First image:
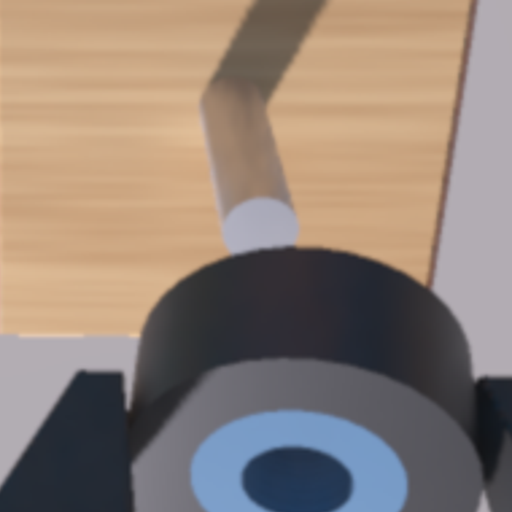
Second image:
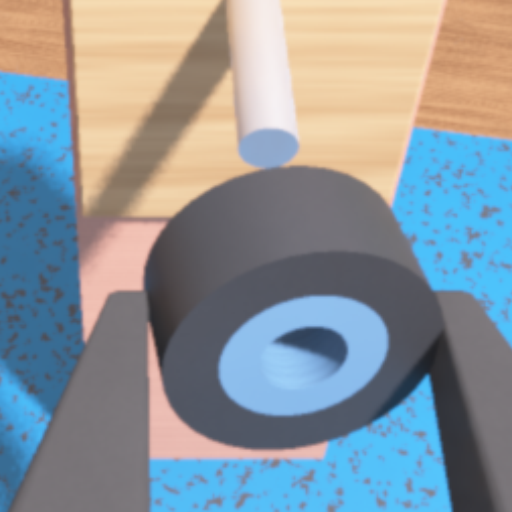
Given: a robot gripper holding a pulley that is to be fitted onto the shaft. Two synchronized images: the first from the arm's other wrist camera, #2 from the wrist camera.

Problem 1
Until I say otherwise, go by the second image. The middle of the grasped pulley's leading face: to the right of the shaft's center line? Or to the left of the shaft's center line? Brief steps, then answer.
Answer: Leading end at (271, 264), shaft at (268, 148)
Gap along the axis ≈ 21.5 mm
Pushed straight on, it lands at (258, 135)
Its miss has a component of 8.9 px left
Scale that way ≈ 7.36 px/mm
Offset = 8.9 / 7.36 = 1.2 mm
=> Left
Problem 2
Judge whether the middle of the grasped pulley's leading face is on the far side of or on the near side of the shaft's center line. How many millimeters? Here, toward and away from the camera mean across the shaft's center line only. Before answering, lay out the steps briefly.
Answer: The second image: leading end at (271, 264), shaft at (268, 148)
The first image: leading end at (300, 362), shaft at (260, 231)
Let g be the gap along the axis, d the offset away from the second image's camera, and s the offset to the right in the second image
s ≈ -1.2 mm
In the second image it looks 14.3 mm out along the axis: 0.75 g + 0.66 d = 14.3
In the first image it looks 13.5 mm out along the axis: 0.52 g - 0.85 d - 0.1 s = 13.5
Solving: g = 21.4 mm, d = -2.7 mm
=> 2.7 mm to the near side
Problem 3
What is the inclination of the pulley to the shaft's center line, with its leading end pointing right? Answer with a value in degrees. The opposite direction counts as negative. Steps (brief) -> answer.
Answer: Leading end at (271, 264)
10 mm back along its center line: (291, 323)
If it were straight, that would be at (278, 334)
The difference has a component of 14.6 px right
At about 8.68 px/mm, that's 14.6 / 8.68 = 1.7 mm
Its rear end leans asin(1.7 / 10) = 10° that way, so its leading end points left
=> -10
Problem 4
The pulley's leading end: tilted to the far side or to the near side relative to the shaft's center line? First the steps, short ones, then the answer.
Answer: If it were straight, the pulley would be seen about 55° from end-on
It's seen about 46° from end-on
Its rear end leans 55 - 46 = 9° to the near side, so its leading end points to the far side
=> Far side
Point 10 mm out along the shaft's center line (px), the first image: (271, 279)
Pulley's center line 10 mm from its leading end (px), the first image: (298, 439)
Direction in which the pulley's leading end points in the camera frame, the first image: [0.19, -0.64, 0.74]
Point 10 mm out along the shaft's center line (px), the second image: (274, 204)
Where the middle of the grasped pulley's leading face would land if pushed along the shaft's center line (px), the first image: (273, 250)
